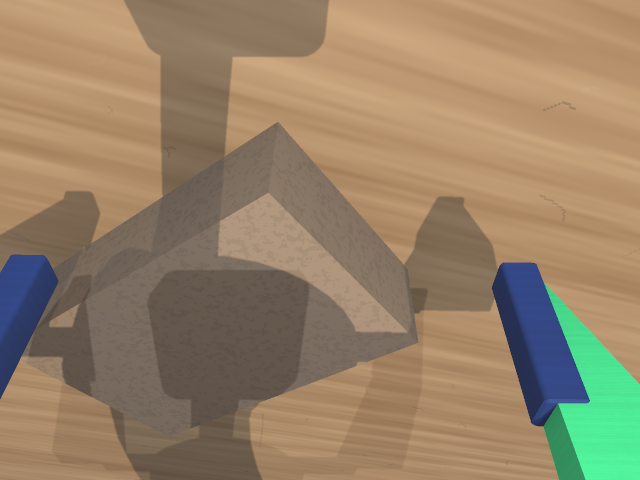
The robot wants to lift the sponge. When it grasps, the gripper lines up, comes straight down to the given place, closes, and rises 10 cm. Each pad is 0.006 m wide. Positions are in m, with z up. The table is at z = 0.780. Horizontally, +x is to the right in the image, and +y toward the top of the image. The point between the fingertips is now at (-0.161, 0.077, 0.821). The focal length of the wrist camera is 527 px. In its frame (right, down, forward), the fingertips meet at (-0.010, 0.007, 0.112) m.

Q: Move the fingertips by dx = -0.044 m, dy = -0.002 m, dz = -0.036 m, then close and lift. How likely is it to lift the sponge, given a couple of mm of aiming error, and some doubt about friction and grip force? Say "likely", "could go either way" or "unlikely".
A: unlikely

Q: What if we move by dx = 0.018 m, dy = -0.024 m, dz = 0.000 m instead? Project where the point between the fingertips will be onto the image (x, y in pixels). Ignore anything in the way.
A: (355, 338)

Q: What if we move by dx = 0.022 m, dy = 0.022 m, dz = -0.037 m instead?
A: (374, 90)

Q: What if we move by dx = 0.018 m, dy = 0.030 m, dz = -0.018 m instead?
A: (364, 101)

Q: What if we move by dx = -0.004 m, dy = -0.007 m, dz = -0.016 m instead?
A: (265, 244)
